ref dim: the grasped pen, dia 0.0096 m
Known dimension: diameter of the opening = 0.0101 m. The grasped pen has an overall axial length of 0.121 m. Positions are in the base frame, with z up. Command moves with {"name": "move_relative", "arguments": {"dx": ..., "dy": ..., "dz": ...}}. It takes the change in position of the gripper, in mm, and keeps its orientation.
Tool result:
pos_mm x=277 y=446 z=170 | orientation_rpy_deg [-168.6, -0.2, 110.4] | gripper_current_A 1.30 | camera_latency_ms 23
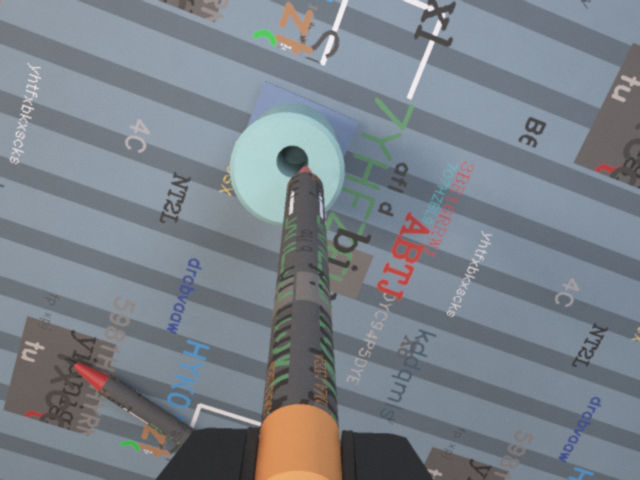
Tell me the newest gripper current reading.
1.30 A
